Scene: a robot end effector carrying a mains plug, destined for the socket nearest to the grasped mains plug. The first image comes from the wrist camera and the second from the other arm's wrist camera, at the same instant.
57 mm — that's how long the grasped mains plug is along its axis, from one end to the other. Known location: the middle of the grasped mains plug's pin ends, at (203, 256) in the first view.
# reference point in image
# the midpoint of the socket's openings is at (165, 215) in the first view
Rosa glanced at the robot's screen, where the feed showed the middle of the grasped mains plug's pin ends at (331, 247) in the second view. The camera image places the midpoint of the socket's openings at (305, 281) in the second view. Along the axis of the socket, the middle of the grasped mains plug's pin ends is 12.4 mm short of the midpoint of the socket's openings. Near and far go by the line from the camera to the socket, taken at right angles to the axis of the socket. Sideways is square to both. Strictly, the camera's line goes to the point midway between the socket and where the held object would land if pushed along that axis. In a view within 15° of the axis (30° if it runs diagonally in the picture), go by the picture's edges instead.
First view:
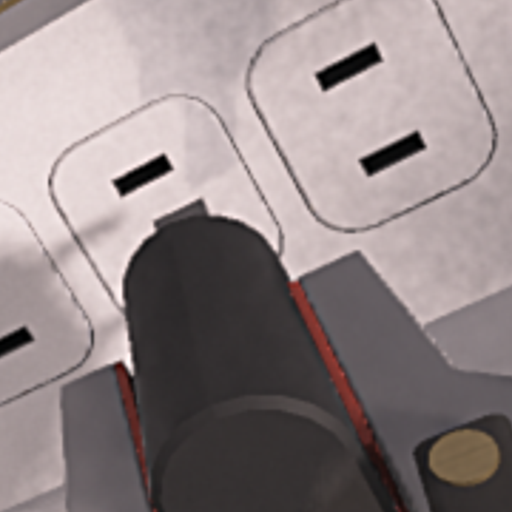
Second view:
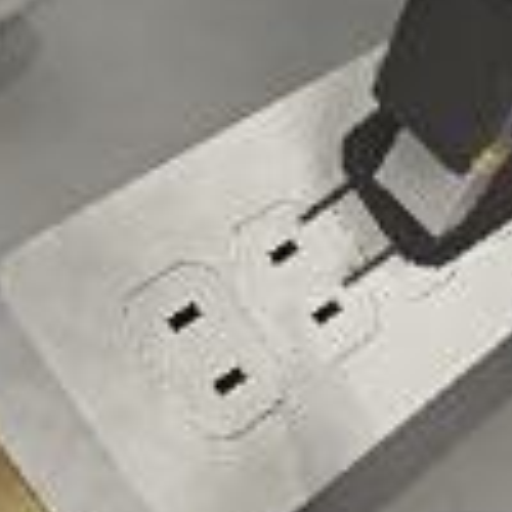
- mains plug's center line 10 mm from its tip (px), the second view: (366, 221)
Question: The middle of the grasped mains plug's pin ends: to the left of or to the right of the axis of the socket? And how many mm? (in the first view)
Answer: 3.1 mm right
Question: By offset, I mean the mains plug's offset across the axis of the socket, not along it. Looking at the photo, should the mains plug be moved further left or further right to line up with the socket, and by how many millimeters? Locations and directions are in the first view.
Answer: Further left, 3.1 mm
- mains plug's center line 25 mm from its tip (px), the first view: (232, 352)
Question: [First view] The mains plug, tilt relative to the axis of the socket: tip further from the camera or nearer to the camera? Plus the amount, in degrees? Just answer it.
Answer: 0°
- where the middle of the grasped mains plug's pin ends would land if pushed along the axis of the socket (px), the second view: (289, 279)
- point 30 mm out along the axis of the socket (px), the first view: (192, 318)
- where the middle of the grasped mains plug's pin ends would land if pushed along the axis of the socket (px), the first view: (192, 217)
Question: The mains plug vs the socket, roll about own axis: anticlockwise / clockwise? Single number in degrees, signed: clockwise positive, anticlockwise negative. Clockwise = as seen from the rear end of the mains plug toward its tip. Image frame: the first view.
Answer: 1
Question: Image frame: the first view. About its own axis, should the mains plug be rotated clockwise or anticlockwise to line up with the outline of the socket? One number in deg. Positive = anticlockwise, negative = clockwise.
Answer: 1
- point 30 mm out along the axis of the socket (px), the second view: (409, 204)
